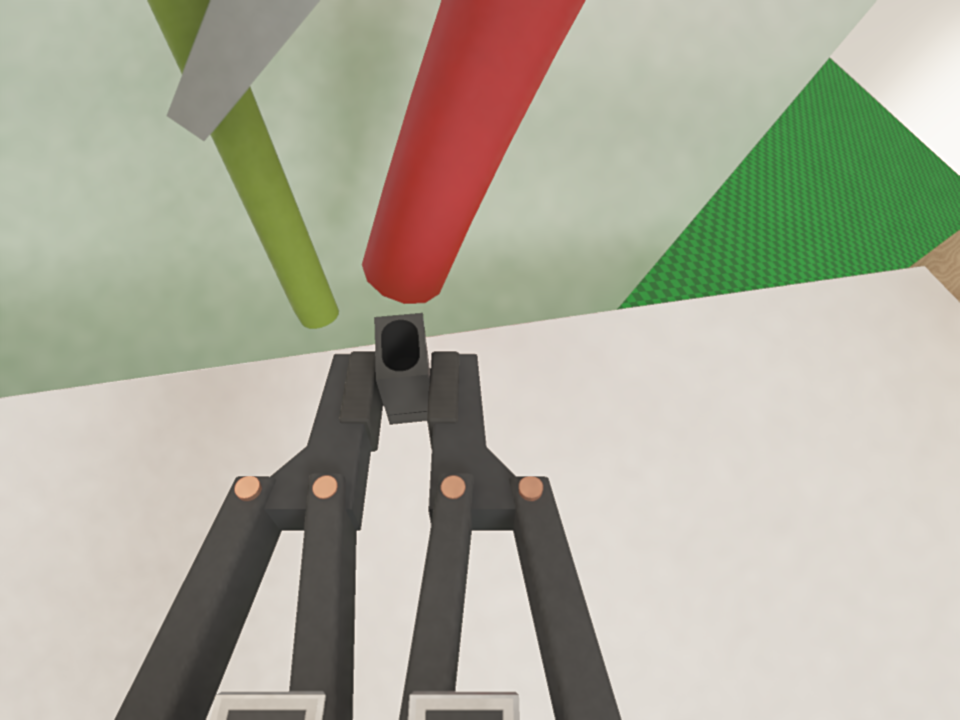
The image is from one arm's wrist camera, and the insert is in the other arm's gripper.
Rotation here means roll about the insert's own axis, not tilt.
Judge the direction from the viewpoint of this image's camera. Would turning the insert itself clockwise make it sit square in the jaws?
Yes

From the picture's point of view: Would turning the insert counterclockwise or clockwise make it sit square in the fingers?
Clockwise
